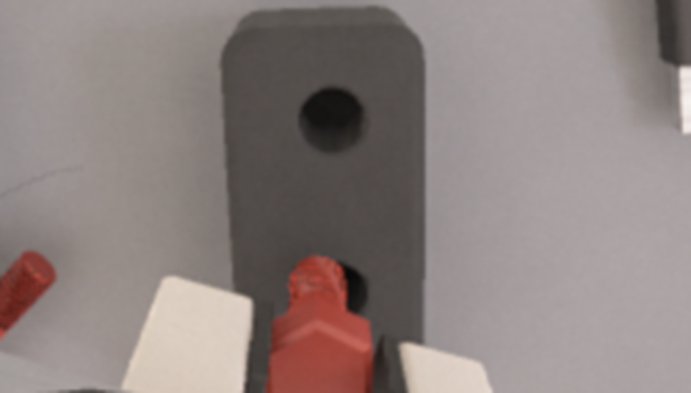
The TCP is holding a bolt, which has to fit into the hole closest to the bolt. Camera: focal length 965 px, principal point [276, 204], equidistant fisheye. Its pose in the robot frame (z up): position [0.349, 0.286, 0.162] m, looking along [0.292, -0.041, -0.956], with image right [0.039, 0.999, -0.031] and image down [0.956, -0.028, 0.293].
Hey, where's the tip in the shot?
[316, 280]
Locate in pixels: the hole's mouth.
[336, 294]
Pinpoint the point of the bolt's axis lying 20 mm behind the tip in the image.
[317, 338]
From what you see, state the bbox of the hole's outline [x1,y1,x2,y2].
[304, 264, 368, 323]
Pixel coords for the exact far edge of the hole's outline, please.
[337, 323]
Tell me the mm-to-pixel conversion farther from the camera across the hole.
6.2
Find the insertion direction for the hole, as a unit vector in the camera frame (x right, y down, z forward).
[0.03, -0.29, 0.96]
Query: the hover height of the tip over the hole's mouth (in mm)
2.5
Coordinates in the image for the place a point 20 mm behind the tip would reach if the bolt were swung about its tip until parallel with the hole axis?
[317, 338]
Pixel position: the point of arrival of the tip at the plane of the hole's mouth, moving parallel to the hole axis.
[316, 273]
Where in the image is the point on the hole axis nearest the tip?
[336, 301]
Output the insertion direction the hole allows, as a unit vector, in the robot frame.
[0.00, 0.00, -1.00]
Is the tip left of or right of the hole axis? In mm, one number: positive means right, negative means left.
-2.8
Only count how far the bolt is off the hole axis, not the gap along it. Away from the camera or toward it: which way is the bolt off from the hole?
toward
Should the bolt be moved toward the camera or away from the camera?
away from the camera
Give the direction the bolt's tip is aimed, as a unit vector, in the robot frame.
[0.00, 0.00, -1.00]
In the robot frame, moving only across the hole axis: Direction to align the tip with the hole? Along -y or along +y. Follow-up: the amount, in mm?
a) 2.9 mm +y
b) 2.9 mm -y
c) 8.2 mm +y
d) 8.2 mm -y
a
